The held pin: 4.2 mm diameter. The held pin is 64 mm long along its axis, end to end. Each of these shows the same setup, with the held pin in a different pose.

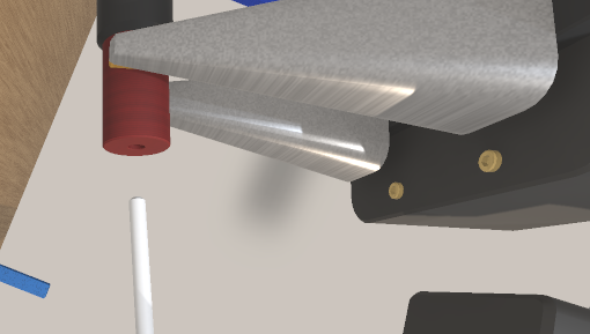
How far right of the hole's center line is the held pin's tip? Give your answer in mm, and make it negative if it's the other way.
0.0
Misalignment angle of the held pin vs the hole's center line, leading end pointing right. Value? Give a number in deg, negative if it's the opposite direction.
-3
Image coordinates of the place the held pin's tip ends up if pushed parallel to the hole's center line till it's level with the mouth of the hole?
[136, 147]

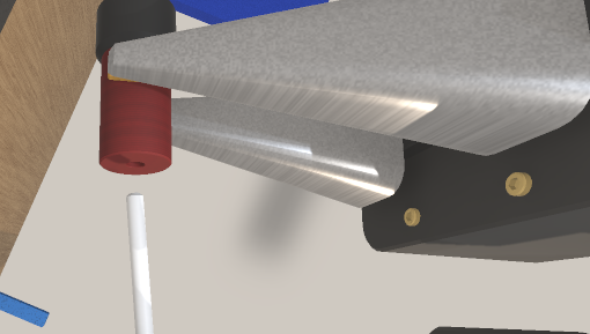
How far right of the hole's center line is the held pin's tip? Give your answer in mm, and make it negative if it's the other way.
-0.2
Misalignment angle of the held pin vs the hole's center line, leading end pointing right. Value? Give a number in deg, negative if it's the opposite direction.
-4
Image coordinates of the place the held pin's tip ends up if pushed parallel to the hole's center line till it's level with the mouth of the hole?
[134, 167]

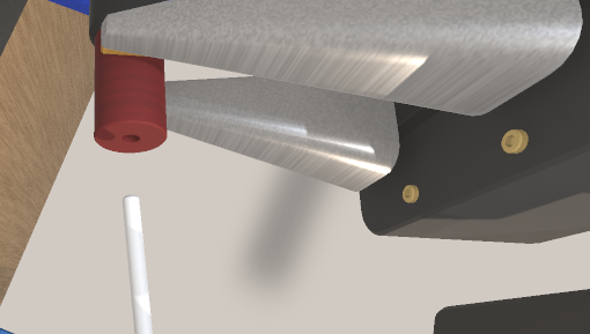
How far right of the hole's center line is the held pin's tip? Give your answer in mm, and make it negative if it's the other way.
-0.3
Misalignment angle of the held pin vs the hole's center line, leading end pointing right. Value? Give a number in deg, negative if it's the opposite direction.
-5
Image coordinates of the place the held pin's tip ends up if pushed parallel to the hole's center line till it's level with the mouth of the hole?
[129, 150]

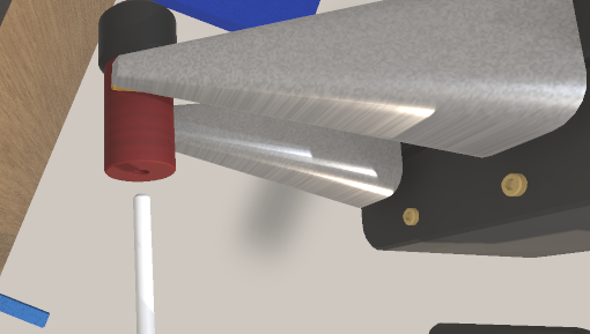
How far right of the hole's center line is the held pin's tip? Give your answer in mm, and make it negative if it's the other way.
+0.2
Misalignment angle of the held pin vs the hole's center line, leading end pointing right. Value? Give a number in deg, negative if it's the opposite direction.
-1
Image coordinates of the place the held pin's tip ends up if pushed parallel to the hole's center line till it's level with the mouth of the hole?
[141, 173]

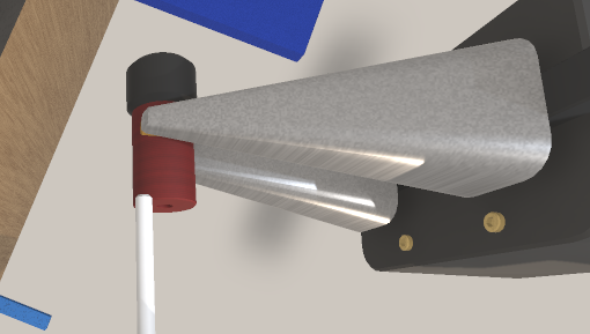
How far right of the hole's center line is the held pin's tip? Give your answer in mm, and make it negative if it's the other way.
-5.3
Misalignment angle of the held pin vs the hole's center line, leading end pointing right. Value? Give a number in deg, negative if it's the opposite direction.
0
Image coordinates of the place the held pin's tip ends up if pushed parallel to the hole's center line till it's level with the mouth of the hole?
[143, 193]

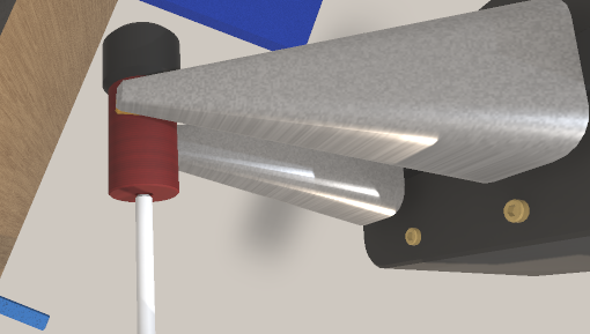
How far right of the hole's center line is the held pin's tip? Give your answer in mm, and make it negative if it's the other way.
0.0
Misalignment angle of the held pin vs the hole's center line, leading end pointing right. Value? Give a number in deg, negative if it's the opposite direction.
0
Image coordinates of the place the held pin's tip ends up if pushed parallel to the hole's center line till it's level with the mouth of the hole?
[143, 194]

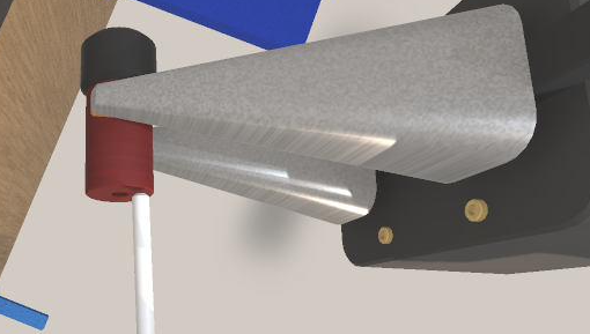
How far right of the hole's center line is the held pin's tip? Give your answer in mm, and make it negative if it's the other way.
+5.1
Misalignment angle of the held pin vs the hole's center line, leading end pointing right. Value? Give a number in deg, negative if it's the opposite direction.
-1
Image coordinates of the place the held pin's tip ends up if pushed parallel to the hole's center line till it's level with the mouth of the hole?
[140, 189]

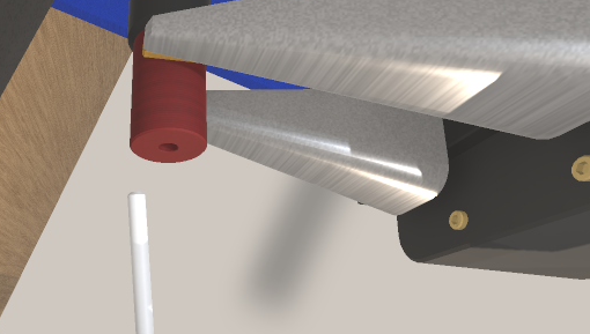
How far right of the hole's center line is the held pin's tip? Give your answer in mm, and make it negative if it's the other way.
-7.1
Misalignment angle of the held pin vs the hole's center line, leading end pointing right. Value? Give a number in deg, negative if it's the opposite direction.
-5
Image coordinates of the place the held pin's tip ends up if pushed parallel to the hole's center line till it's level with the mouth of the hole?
[137, 158]
